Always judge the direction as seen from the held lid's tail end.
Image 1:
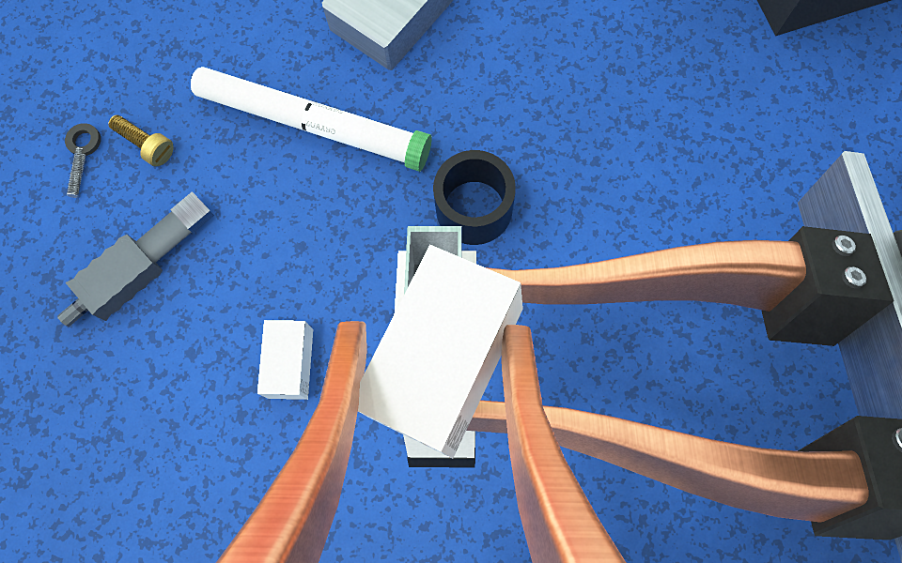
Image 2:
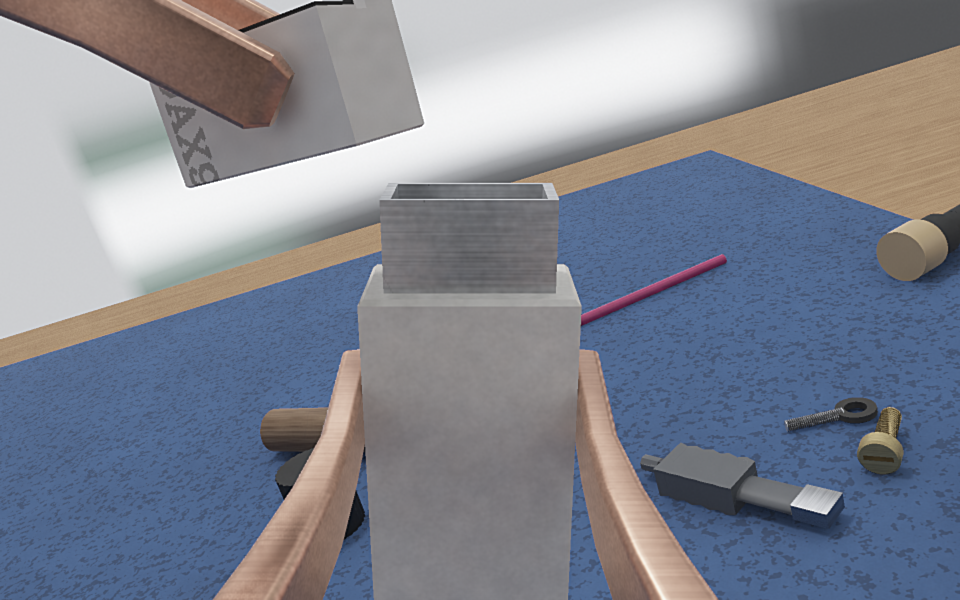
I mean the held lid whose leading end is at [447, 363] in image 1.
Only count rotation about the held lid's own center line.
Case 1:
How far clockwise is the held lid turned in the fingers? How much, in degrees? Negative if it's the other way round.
25
